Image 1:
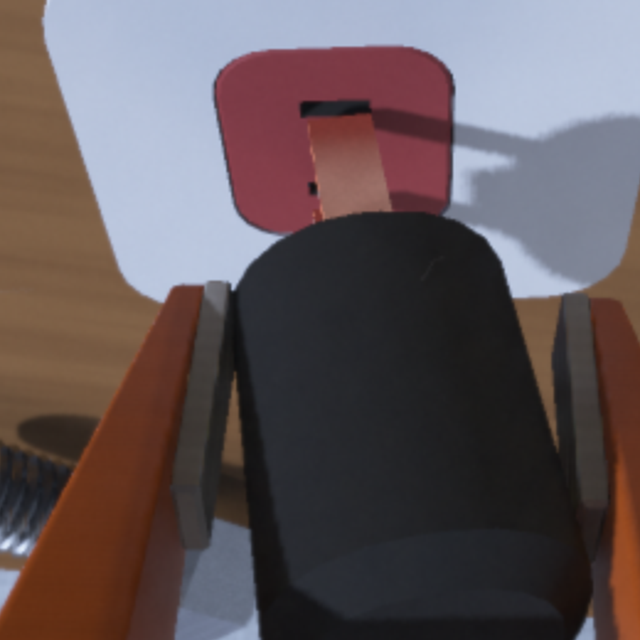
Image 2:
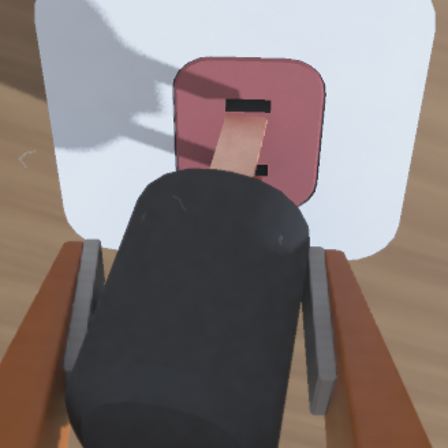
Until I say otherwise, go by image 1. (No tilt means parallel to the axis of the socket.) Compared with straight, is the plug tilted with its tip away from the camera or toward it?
It's tilted with its tip away from the camera.
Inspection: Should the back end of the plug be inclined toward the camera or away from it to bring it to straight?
The back end should be inclined 6.8° away from the camera.
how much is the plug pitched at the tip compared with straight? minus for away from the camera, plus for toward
-6.8°
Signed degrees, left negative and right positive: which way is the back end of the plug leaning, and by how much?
+7.1°
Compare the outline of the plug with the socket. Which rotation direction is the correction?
Counterclockwise
